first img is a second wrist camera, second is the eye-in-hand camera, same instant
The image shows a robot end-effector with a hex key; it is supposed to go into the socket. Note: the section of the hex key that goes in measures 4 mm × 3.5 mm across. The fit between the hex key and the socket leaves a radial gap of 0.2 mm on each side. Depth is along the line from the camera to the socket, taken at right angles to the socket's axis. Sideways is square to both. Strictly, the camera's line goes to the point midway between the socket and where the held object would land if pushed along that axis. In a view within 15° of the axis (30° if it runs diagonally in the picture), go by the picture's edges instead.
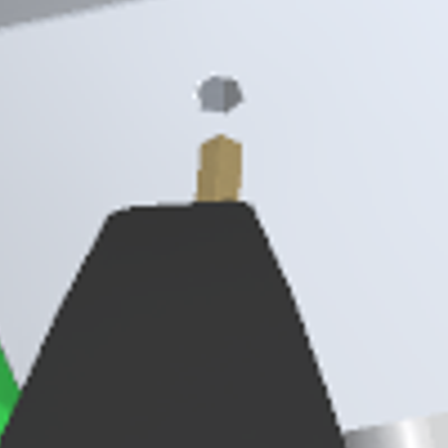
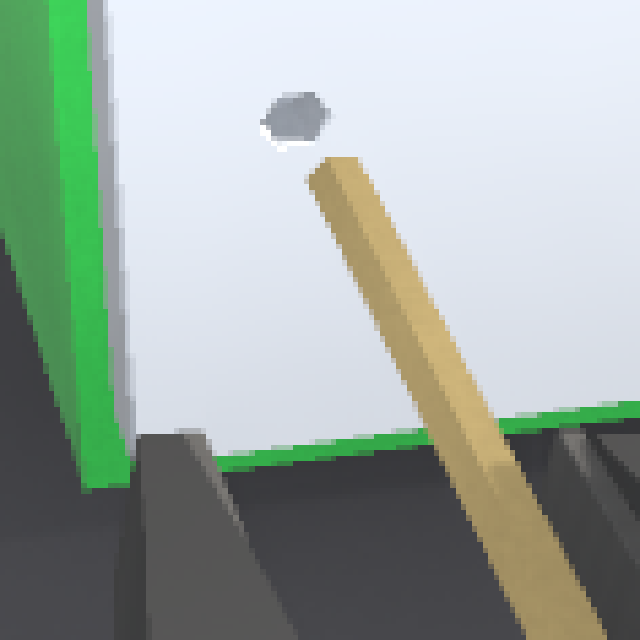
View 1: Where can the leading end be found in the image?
[221, 150]
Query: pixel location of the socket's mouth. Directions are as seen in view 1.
[218, 95]
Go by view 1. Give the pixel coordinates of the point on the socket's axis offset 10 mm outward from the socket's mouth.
[219, 172]
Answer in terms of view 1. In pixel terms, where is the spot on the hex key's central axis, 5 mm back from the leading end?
[218, 190]
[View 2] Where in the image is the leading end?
[335, 175]
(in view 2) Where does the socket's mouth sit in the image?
[295, 120]
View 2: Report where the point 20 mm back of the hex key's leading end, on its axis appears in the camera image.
[446, 396]
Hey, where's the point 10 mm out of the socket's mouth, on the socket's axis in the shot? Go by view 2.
[343, 208]
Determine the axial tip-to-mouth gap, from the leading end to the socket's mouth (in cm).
0.67
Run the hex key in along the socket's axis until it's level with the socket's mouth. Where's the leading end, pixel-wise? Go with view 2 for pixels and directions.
[303, 118]
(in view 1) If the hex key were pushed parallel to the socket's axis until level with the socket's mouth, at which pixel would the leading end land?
[220, 99]
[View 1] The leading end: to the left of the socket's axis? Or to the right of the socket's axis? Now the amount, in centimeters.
0.02 cm right
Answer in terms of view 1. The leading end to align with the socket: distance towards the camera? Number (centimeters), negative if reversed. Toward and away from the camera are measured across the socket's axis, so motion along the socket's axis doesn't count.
+0.05
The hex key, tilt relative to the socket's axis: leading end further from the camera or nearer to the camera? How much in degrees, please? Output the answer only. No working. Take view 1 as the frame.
1° nearer
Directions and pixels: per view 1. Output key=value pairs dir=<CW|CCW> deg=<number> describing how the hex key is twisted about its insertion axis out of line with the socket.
dir=CW deg=10
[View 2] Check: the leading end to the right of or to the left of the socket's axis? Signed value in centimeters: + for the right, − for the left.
+0.05
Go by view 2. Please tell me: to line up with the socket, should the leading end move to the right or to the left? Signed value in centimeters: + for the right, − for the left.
-0.05
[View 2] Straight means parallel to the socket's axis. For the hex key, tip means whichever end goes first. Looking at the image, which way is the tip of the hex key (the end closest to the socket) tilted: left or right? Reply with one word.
right
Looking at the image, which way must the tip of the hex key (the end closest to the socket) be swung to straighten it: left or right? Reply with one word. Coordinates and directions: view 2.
left
